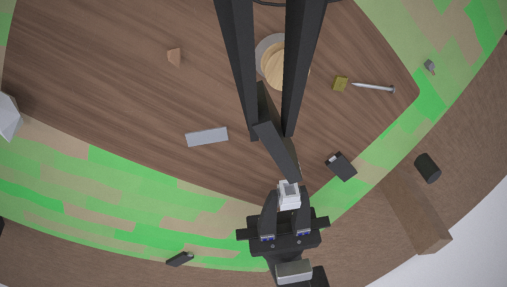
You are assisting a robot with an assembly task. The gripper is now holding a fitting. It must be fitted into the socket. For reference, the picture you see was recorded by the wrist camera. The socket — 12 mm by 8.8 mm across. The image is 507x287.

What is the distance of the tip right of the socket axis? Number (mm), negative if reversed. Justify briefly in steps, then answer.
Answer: Tip at (295, 169), socket at (289, 188)
Gap along the axis ≈ 31.1 mm
Pushed straight in, it lands at (292, 187)
Its miss has a component of 2.5 px right
Scale that way ≈ 1.16 px/mm
Offset = 2.5 / 1.16 = 2.2 mm
Answer: 2.2
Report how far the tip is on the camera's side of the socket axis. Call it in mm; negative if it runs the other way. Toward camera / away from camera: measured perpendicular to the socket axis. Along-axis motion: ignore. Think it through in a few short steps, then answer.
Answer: Tip at (295, 169), socket at (289, 188)
Gap along the axis ≈ 31.1 mm
Pushed straight in, it lands at (292, 187)
Its miss has a component of 0.6 px away from the camera
Scale that way ≈ 1.04 px/mm
Offset = 0.6 / 1.04 = 0.6 mm
Answer: -0.6
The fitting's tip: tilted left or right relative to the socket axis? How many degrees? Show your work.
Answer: Tip at (295, 169)
50 mm back along its center line: (275, 133)
If it were straight, that would be at (300, 127)
The difference has a component of 24.9 px left
At about 1.67 px/mm, that's 24.9 / 1.67 = 14.9 mm
Its tail end leans asin(14.9 / 50) = 17° that way, so its tip points right
Answer: right, 17°
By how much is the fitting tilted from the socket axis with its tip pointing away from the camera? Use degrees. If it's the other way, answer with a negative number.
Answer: 6
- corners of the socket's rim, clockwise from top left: (283, 182), (293, 181), (296, 193), (285, 195)
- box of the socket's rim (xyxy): [283, 181, 296, 195]
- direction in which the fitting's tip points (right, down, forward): [0.37, 0.52, 0.77]
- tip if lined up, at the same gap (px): (292, 170)
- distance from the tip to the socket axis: 2.3 mm
